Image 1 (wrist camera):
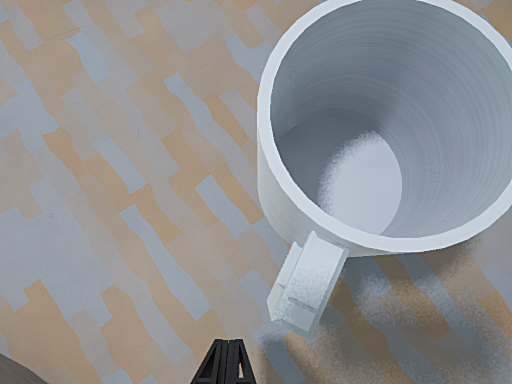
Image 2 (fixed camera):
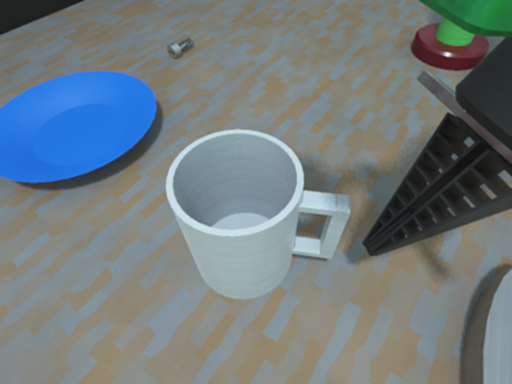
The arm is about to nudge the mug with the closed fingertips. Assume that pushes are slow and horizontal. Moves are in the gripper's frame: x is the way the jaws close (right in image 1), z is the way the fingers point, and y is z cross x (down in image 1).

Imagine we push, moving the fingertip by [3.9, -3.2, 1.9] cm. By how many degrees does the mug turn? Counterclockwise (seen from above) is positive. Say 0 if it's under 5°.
13

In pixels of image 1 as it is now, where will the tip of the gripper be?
[339, 235]

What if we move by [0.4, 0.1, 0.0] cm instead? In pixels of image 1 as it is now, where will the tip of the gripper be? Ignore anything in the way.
[242, 349]

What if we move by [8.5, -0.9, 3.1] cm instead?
[443, 272]

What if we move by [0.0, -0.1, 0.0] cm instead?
[228, 345]

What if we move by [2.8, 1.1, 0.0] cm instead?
[309, 370]

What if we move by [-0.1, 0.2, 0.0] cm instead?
[225, 351]

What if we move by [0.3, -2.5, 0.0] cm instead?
[236, 283]

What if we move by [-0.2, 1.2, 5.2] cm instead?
[233, 288]
